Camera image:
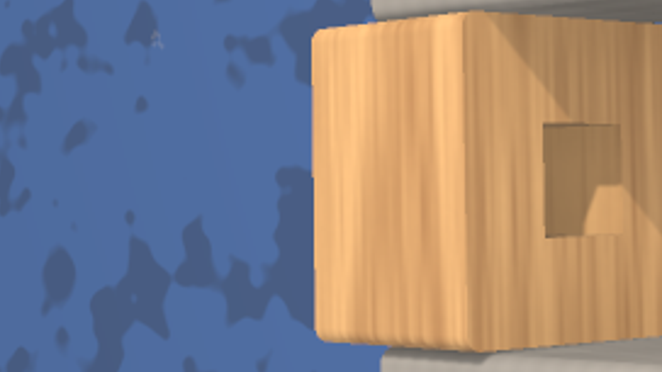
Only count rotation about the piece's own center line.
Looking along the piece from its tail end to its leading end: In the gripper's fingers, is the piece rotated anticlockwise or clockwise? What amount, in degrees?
clockwise, 1°
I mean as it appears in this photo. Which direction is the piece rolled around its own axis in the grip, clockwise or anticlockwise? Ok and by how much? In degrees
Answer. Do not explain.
clockwise, 1°
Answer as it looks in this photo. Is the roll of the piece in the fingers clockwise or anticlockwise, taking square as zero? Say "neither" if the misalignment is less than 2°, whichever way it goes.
neither
